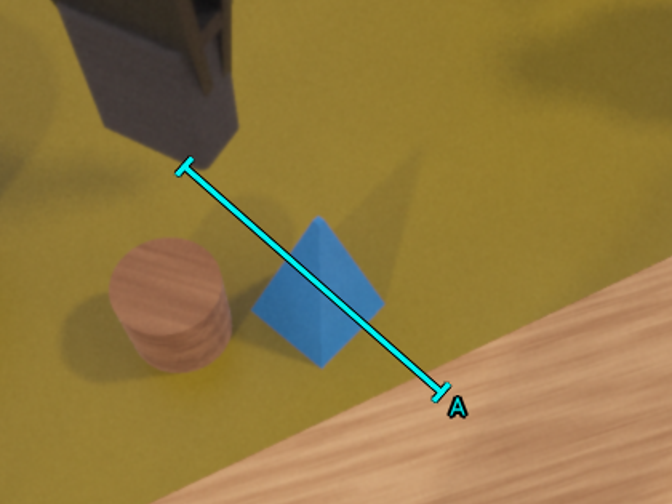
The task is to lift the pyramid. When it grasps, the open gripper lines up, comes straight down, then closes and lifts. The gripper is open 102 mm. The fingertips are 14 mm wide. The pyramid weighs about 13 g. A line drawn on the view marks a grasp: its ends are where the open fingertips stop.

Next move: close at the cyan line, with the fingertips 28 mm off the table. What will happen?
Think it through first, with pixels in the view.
Open fingertips: [184, 166] and [441, 392]
Way in: clear.
The fingers overlap it by 18 mm from their tips.
Width at the pads: 12 mm
Once gripped, the pads press on it about 15° from head-on.
Weight: about 13 g
Center of mass: [318, 287], 3 mm horizontally from the middle of where it's gripped
The pads can hold that.
Answer: It's held firmly, and lifts cleanly.
